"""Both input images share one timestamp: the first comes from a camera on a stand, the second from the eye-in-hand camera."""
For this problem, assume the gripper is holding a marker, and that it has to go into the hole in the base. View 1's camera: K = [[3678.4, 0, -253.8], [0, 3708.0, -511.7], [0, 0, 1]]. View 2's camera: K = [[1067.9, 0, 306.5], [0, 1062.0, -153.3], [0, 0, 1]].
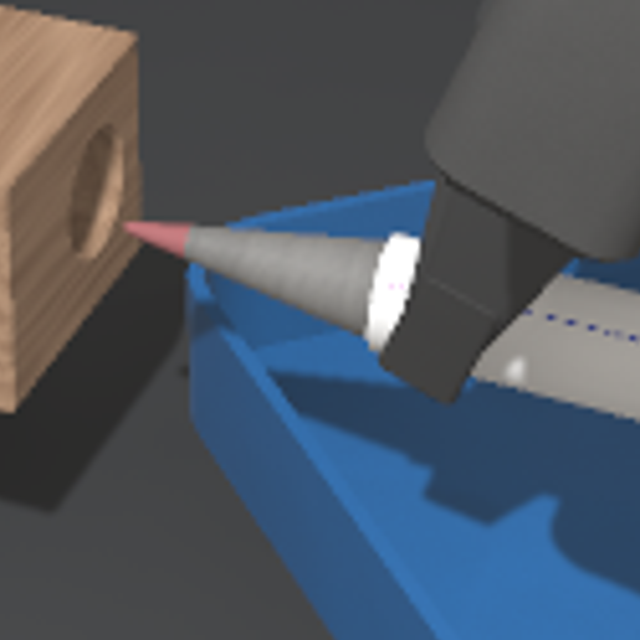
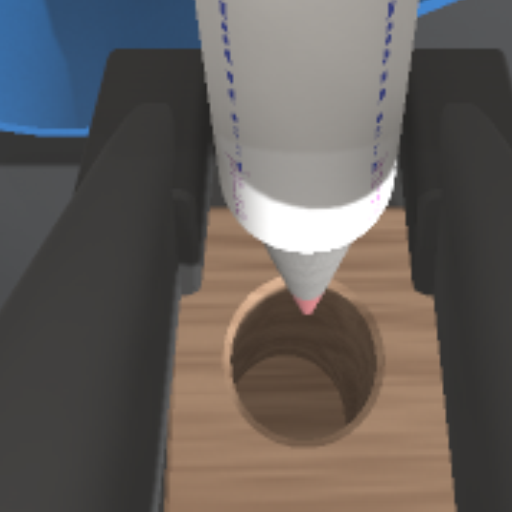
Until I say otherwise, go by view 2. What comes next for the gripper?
Swing the marker's back end 4 degrees right and 4 degrees toward the bottom of the picture, pivoting on its leading end. Shift the marker 4.7 mm toward the bottom of the picture. Then slide it straight in.
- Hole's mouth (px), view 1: x=97, y=192
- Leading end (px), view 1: x=126, y=226
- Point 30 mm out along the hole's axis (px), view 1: x=286, y=235
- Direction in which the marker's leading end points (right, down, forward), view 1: [-0.91, -0.16, 0.38]
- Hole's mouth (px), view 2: x=304, y=356
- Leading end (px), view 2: x=307, y=307
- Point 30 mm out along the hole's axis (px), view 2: x=324, y=287
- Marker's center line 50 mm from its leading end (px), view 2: x=307, y=112
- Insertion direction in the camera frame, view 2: [-0.07, 0.62, 0.78]
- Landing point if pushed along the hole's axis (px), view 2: x=304, y=317
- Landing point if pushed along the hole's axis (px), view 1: x=97, y=219
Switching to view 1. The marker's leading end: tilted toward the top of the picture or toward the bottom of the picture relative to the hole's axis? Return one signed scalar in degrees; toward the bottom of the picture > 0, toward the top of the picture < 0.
-1
